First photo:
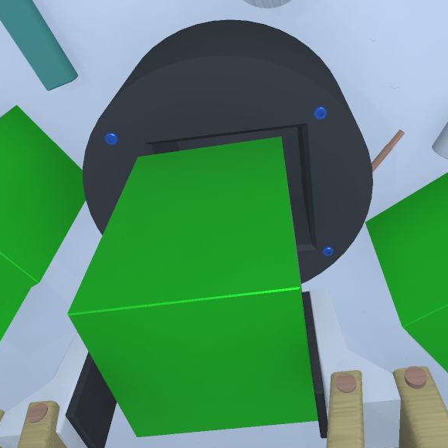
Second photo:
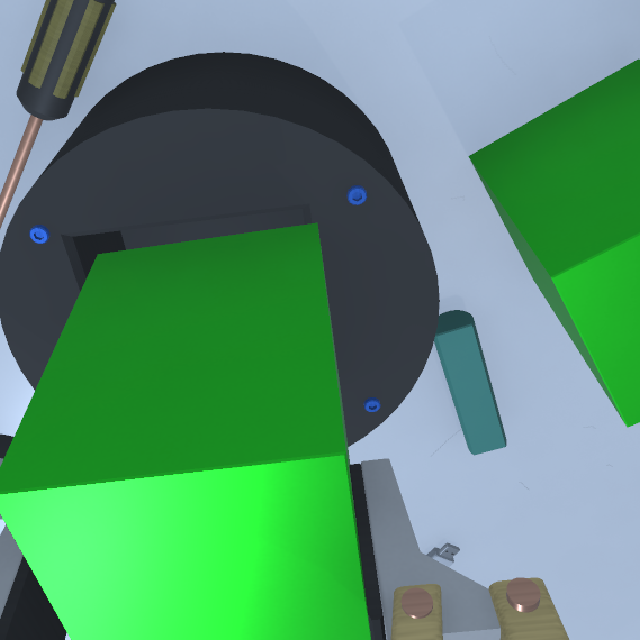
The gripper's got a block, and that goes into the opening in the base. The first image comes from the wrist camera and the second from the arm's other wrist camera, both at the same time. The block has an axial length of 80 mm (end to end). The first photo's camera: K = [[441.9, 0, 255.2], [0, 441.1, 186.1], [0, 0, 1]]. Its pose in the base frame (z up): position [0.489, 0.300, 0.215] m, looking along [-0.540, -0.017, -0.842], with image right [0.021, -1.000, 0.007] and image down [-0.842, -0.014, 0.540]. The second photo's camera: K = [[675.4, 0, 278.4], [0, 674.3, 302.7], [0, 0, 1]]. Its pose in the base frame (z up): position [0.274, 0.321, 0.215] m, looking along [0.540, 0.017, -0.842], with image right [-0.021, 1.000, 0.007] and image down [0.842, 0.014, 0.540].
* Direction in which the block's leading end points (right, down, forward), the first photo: [-0.01, -0.54, 0.84]
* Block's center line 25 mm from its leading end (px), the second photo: [222, 386]
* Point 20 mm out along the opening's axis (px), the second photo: [200, 366]
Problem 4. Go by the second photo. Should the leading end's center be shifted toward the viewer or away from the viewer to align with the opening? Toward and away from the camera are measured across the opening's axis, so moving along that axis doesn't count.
Away
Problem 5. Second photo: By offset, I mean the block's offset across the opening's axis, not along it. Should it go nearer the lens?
No
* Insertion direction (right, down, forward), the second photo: [-0.01, -0.54, 0.84]
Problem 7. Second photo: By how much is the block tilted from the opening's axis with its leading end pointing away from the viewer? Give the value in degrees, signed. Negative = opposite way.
0.0
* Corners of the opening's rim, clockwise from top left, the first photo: [150, 146], [302, 128], [312, 246], [183, 260]
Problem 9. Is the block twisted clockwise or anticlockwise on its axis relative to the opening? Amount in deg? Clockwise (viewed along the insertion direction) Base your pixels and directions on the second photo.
1.4° anticlockwise
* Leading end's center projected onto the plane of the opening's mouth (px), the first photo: [223, 201]
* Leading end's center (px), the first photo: [222, 205]
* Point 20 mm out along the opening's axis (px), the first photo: [235, 229]
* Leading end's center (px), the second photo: [228, 328]
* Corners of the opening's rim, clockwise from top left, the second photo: [70, 240], [302, 211], [324, 393], [128, 414]
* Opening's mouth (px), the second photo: [207, 322]
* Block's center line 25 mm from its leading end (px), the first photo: [219, 243]
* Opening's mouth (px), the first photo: [237, 200]
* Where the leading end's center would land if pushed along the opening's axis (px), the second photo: [228, 322]
